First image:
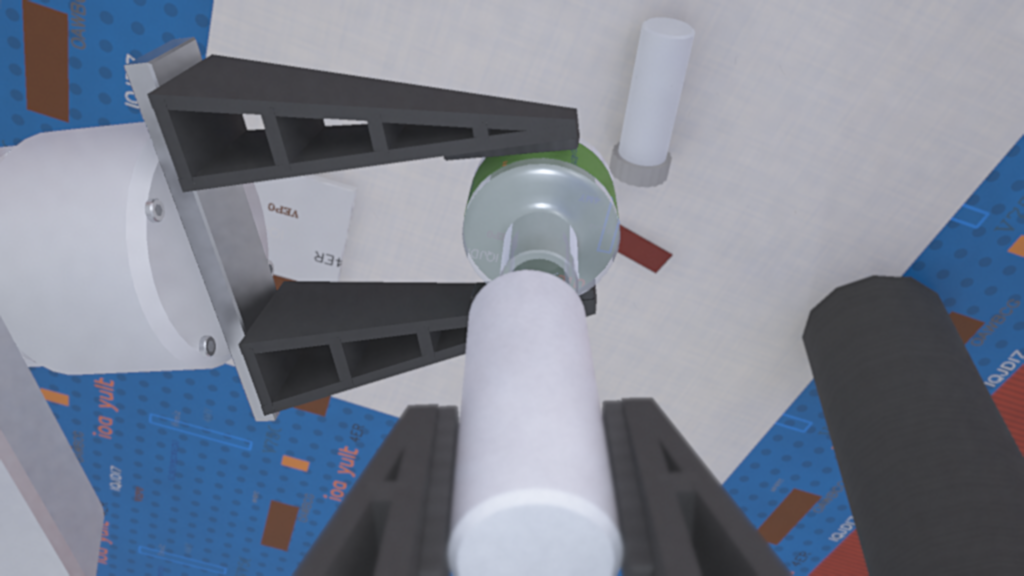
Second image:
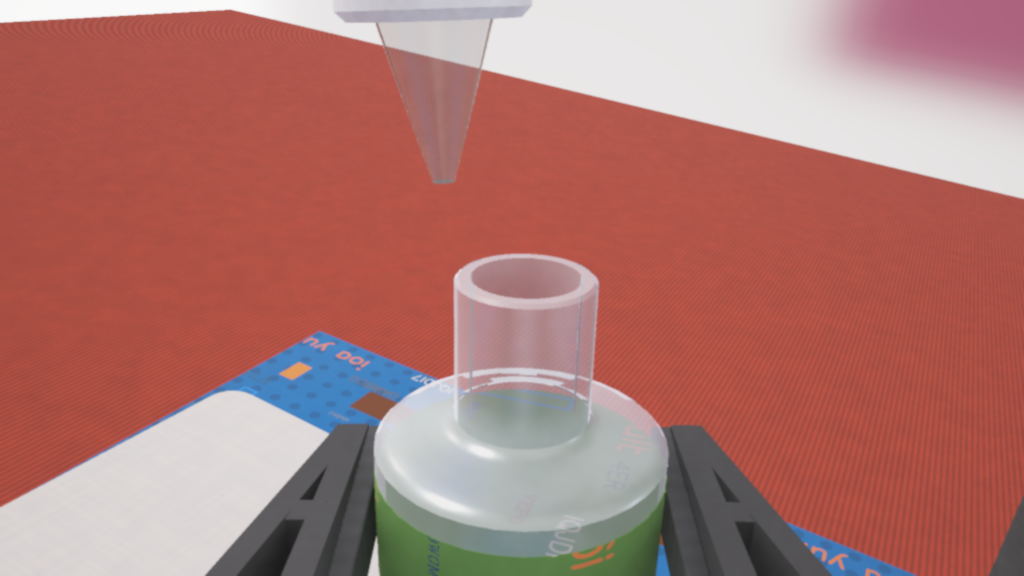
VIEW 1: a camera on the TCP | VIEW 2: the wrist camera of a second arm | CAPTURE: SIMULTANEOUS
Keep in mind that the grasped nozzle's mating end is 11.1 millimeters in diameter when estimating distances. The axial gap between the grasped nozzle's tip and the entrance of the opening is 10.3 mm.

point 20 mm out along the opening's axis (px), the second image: x=533, y=82

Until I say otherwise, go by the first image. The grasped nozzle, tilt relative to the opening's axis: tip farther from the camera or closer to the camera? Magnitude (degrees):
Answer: farther, 4 deg
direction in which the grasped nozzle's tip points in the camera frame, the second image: [0.03, 0.95, 0.32]
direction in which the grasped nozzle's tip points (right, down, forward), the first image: [0.00, -0.47, 0.88]
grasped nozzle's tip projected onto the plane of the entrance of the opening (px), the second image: x=444, y=278
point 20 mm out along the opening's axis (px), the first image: x=536, y=347
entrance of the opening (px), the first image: x=538, y=285
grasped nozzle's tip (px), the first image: x=525, y=275

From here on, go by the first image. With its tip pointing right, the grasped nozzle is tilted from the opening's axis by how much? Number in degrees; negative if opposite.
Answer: -3

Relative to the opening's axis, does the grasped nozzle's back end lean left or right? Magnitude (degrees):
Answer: right, 3 deg
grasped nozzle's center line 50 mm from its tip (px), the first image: x=532, y=463

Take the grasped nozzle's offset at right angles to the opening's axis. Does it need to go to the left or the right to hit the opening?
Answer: right
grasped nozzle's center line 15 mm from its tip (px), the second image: x=434, y=22
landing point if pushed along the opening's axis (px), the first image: x=527, y=247

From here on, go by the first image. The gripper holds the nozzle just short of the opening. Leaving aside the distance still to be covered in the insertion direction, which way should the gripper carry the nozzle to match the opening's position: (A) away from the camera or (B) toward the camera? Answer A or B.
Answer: A
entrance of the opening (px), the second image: x=526, y=277
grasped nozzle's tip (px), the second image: x=443, y=181

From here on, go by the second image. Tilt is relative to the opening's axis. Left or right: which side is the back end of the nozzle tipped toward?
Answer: Left

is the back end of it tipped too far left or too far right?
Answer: left

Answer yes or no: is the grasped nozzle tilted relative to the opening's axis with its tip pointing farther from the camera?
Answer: no

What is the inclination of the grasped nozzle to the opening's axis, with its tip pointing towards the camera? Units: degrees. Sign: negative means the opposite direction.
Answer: 3
